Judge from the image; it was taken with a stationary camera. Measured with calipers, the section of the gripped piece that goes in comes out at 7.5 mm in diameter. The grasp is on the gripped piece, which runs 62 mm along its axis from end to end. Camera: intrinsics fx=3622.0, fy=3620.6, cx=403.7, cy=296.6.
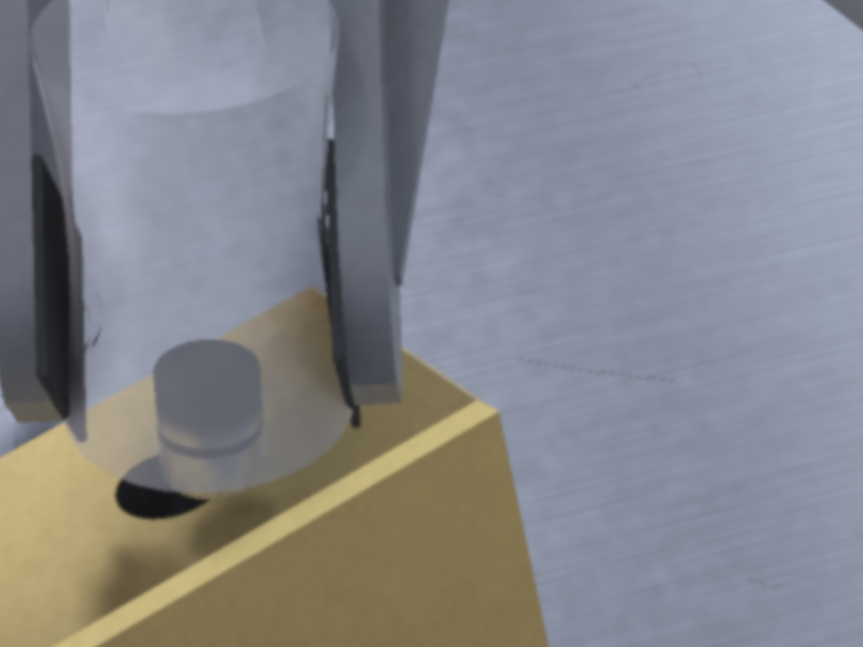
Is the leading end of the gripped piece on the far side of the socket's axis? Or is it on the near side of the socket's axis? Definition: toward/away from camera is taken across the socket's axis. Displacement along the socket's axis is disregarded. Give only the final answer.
near side
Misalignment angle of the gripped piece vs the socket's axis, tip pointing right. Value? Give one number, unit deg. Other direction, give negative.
-9
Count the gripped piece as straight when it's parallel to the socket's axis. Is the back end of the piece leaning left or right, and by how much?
Right, 9°
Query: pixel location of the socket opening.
(169, 484)
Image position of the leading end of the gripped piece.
(213, 468)
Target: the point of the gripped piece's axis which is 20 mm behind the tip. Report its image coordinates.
(197, 232)
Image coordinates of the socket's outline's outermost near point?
(177, 516)
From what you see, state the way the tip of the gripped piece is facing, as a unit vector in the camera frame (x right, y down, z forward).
[0.02, 0.83, 0.56]
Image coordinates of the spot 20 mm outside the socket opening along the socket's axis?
(105, 258)
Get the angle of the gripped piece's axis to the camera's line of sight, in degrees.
53
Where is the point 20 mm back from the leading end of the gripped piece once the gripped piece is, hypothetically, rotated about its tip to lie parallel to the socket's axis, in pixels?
(150, 237)
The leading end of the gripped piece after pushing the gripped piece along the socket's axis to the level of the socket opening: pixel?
(221, 498)
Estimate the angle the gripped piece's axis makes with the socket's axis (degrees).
9
